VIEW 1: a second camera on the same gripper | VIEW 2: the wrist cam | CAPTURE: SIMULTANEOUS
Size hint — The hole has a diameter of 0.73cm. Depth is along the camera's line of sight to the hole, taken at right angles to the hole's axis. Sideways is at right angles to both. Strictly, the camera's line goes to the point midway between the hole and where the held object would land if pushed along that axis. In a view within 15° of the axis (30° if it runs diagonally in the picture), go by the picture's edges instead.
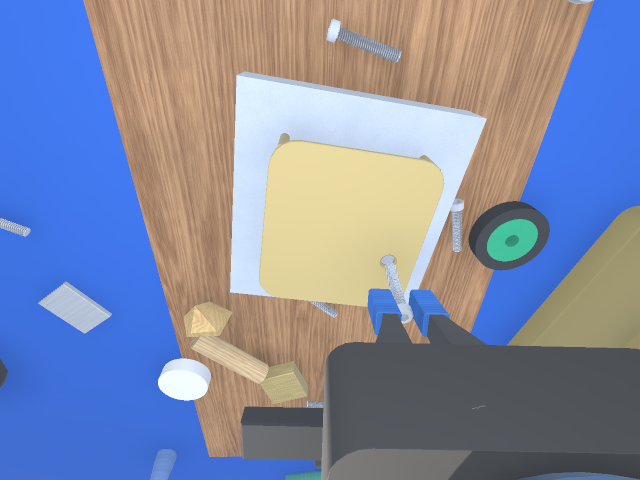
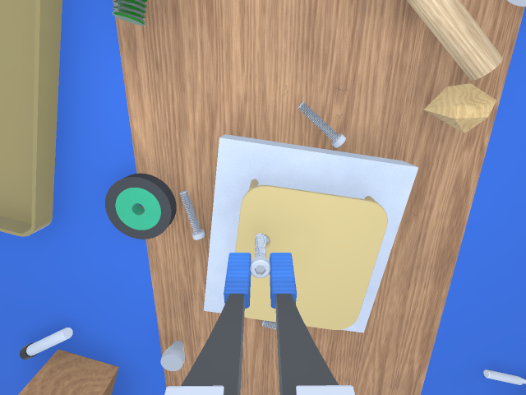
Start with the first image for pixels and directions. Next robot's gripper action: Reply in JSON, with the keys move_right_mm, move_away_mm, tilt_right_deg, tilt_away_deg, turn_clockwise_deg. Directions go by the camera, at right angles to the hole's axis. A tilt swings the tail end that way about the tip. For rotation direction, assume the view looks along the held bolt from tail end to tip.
{"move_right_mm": -0.1, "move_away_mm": -3.1, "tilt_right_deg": 3, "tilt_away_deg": -2, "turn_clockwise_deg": 0}
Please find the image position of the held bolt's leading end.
(390,266)
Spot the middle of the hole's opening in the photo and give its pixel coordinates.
(388,261)
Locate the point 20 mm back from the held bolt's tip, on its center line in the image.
(396,291)
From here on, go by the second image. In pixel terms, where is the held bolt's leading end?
(260,237)
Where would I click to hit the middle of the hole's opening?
(262,241)
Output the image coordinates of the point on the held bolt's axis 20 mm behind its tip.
(260,252)
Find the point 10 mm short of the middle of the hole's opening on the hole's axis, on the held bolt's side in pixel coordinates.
(262,249)
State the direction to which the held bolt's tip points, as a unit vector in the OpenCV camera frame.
[-0.01, -0.26, 0.97]
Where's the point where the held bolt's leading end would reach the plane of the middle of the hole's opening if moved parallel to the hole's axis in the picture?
(260,237)
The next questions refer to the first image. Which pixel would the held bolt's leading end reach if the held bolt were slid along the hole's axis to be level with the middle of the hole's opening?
(389,266)
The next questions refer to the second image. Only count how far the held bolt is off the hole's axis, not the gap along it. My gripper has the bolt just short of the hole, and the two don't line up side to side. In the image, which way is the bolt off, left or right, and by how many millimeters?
Left, 1 mm
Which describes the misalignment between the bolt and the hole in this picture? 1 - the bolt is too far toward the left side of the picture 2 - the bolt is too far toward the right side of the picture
1
